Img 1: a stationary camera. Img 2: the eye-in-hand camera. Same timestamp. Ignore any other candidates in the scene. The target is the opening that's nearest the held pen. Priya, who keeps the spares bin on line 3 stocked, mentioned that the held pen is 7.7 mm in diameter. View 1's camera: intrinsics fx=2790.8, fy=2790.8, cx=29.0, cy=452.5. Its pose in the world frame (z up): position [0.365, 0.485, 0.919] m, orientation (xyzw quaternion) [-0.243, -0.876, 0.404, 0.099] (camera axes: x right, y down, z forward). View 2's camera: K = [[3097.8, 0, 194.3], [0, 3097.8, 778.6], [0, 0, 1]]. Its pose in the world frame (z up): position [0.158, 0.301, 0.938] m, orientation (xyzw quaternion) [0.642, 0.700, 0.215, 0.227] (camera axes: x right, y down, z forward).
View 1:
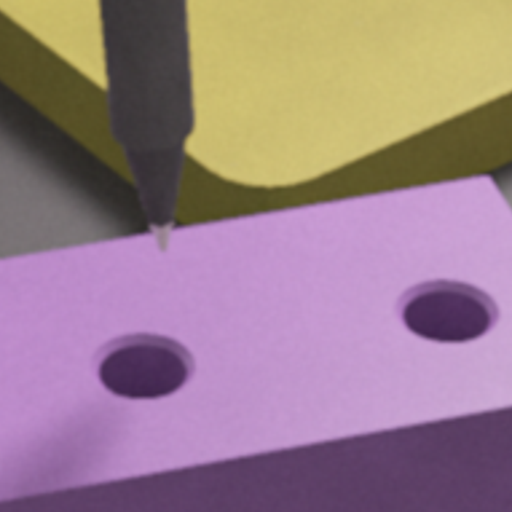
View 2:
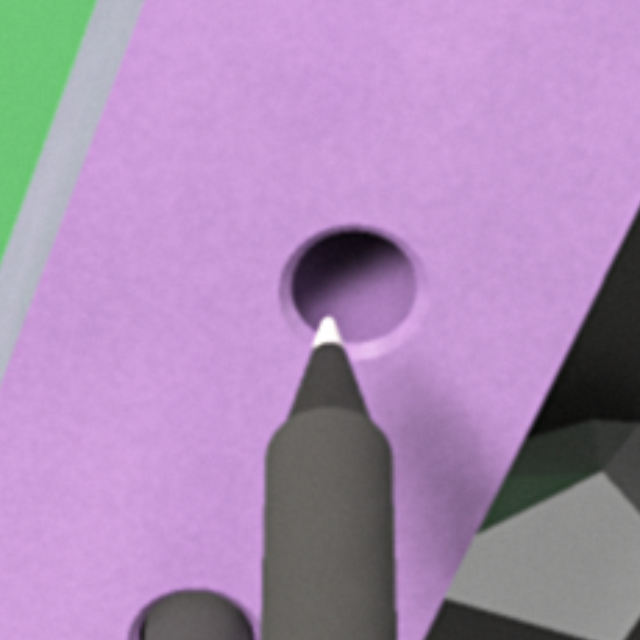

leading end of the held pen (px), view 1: [163, 249]
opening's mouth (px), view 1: [142, 365]
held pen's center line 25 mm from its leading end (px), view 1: [145, 31]
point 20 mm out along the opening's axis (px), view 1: [143, 194]
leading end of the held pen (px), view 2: [328, 323]
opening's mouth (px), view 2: [353, 293]
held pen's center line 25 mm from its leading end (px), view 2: [328, 565]
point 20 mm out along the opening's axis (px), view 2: [354, 443]
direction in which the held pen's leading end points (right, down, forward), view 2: [0.03, -0.67, 0.74]
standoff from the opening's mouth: 11.2 mm
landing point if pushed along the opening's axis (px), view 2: [329, 243]
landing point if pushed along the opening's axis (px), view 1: [162, 342]
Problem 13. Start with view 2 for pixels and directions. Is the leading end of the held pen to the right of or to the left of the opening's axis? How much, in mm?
left, 1.6 mm
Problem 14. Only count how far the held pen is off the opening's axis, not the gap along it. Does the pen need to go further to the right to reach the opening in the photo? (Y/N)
Y
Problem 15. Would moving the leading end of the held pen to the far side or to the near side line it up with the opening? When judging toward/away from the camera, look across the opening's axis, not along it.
far side
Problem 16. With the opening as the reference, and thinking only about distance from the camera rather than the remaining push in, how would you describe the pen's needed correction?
Further from the camera
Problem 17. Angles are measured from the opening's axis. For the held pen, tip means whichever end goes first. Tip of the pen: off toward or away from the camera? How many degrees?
Toward, 6°
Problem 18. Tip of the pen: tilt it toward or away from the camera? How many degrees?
Away, 6°
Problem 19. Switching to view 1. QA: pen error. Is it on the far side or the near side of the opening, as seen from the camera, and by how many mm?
Far side, 3.5 mm
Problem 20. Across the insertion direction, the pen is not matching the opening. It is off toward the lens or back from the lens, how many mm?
Back from the lens, 3.5 mm.
